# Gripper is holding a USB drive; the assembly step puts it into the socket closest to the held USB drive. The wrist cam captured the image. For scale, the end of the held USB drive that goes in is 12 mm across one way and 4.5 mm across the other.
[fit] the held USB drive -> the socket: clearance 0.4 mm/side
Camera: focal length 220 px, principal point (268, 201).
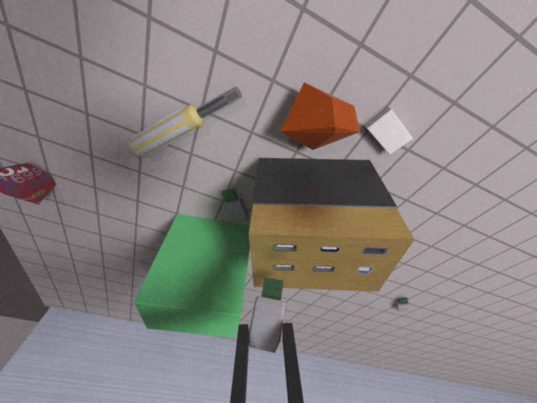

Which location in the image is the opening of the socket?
(283, 267)

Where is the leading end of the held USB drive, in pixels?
(274, 279)

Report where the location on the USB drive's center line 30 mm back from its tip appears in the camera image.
(265, 334)

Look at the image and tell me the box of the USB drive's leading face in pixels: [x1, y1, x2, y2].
[264, 277, 283, 282]

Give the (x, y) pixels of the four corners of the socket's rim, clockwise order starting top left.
(274, 265), (293, 265), (292, 270), (273, 269)

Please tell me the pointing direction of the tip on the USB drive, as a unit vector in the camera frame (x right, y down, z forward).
[0.19, -0.81, 0.55]

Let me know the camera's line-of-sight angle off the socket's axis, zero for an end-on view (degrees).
58 deg

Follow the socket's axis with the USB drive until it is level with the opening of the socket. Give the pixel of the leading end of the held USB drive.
(274, 267)

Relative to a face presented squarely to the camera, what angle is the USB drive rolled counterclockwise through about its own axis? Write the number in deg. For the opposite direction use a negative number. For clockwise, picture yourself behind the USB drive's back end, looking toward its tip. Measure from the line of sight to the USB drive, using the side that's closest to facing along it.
3

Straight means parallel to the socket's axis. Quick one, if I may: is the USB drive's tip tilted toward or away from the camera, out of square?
Toward

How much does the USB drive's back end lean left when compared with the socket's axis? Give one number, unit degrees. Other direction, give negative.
9

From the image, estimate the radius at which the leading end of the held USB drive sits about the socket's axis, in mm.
6.0 mm
